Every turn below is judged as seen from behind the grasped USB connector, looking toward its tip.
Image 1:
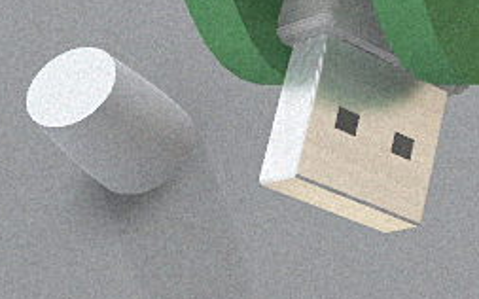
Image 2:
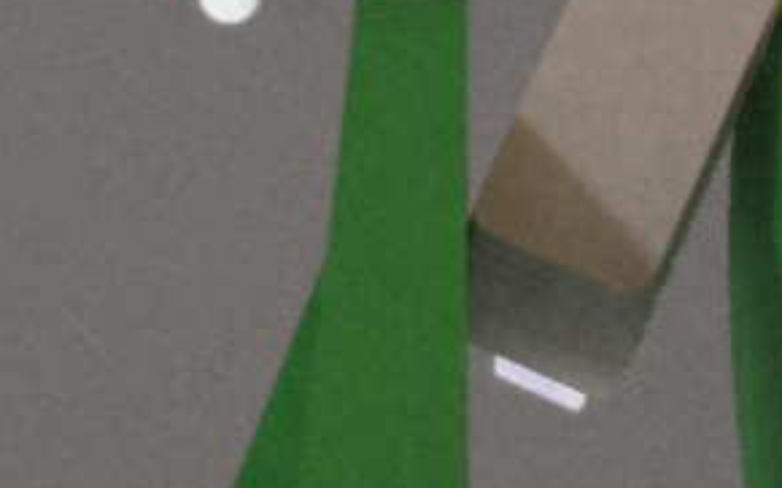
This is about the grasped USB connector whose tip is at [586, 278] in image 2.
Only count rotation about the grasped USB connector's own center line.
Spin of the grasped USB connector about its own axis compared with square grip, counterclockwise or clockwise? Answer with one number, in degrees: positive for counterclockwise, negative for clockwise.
-24

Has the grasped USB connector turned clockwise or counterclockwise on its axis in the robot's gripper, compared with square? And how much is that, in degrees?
24° clockwise
